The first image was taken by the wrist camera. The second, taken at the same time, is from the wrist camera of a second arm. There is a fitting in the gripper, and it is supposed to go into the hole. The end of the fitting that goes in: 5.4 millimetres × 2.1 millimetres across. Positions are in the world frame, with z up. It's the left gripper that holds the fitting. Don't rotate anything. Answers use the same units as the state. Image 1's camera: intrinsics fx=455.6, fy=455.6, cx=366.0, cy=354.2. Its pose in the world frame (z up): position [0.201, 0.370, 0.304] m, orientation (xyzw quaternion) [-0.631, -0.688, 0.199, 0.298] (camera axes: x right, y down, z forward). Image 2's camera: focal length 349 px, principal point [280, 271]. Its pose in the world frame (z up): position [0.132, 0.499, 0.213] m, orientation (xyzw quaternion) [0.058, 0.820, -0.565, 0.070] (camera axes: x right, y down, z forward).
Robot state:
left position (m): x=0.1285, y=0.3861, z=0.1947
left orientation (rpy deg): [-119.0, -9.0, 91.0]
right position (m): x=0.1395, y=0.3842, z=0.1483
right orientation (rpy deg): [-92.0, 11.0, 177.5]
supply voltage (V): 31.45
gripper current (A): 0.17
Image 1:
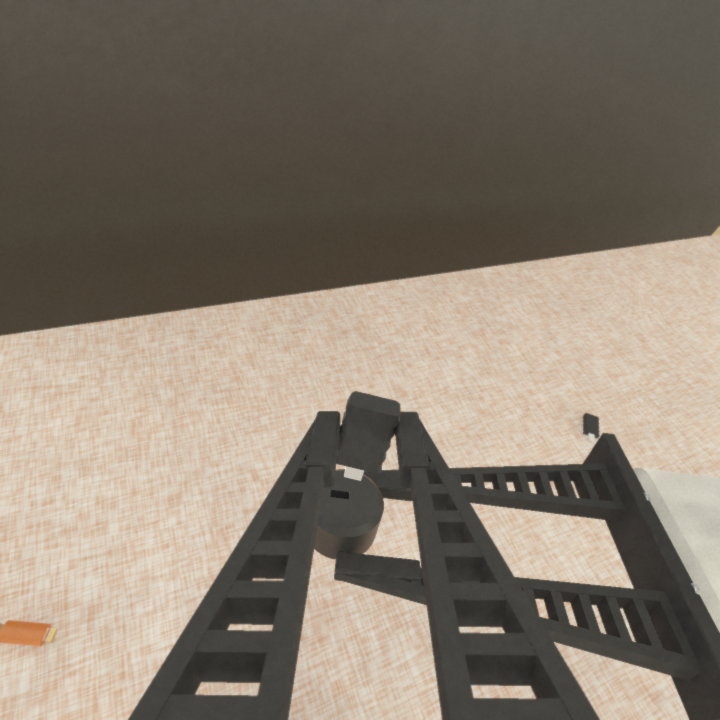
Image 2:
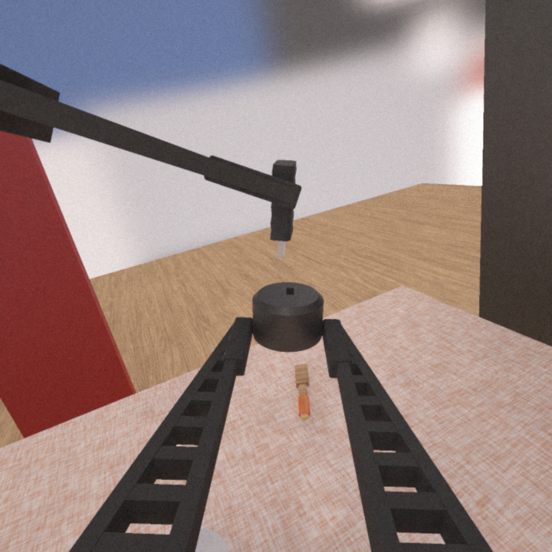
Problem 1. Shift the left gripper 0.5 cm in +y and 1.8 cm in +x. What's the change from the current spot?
x=0.0180, y=0.0050, z=0.0000
